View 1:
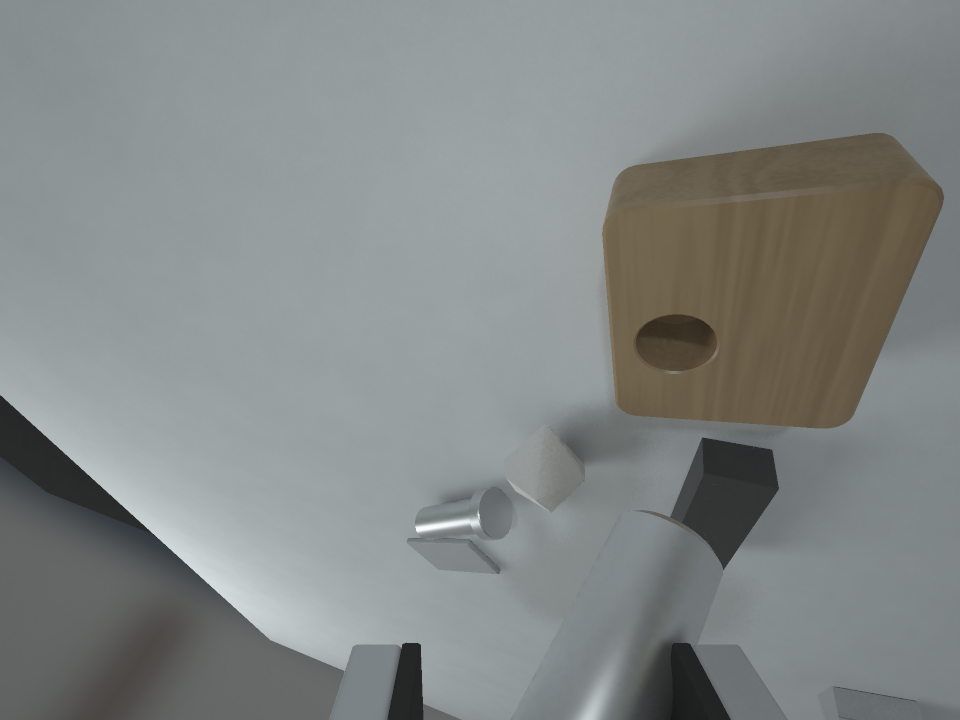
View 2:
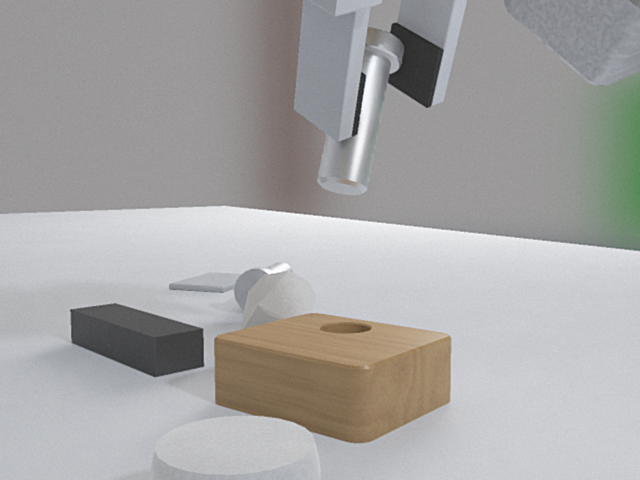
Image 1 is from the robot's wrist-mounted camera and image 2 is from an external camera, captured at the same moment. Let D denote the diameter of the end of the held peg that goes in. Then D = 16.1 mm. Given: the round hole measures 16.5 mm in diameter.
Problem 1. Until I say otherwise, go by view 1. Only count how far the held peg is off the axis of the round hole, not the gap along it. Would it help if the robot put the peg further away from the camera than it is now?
No
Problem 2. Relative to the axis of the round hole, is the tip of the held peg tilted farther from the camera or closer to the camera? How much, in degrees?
0 deg
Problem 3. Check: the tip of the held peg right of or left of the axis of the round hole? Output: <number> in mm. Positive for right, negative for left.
0
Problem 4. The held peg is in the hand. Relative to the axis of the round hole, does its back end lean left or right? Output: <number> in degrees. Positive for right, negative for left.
-19
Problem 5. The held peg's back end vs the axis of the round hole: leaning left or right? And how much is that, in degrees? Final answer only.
Left, 19 deg
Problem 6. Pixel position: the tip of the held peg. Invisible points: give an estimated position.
(669,539)
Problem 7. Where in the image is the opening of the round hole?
(675,345)
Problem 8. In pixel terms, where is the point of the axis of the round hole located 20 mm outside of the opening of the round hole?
(674,414)
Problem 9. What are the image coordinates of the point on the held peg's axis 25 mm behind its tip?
(596,701)
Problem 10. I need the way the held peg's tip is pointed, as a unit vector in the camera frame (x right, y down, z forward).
[0.59, -0.64, 0.50]
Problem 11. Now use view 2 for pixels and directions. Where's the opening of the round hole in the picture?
(345,327)
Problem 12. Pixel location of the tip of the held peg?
(341,188)
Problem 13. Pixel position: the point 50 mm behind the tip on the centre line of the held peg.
(370,43)
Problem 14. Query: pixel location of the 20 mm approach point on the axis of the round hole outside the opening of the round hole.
(345,265)
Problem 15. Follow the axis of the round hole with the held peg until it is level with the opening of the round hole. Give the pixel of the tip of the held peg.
(341,326)
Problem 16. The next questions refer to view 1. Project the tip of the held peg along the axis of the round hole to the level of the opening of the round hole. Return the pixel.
(673,351)
